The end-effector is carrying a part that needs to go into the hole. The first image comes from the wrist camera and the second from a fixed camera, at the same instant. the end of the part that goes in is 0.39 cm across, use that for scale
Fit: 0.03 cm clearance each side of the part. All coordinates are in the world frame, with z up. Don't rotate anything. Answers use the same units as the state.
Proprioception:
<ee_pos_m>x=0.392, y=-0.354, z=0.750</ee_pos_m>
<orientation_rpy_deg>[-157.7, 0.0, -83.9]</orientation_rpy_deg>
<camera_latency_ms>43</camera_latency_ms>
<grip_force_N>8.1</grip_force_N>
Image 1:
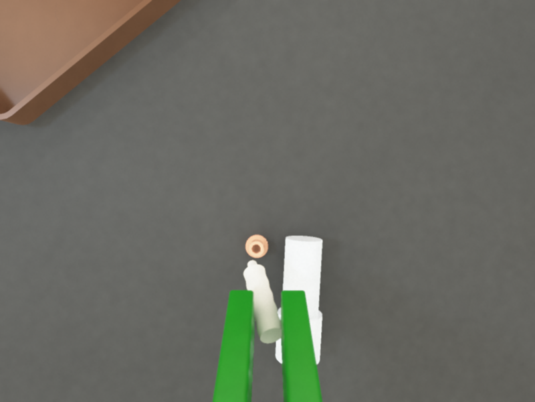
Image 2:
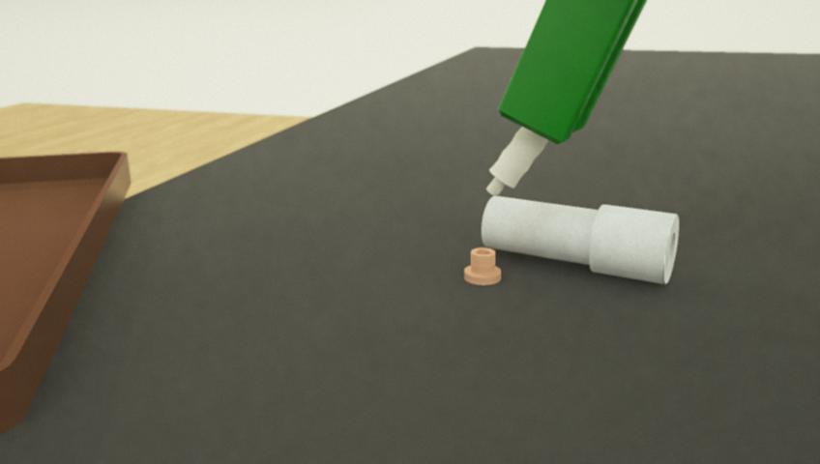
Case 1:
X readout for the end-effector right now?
0.392 m

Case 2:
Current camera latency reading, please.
43 ms
